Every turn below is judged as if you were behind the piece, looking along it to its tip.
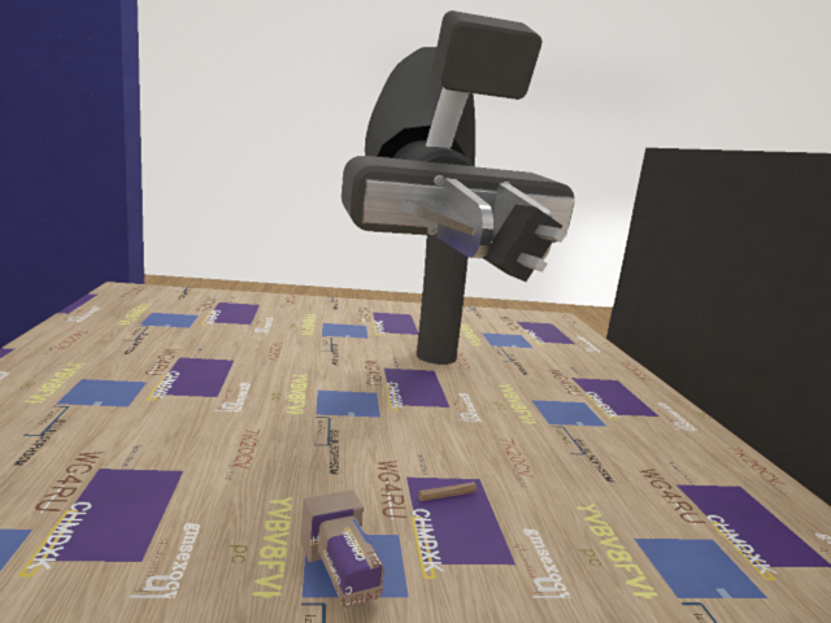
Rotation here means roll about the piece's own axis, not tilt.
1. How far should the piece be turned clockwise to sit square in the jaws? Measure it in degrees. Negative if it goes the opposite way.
28
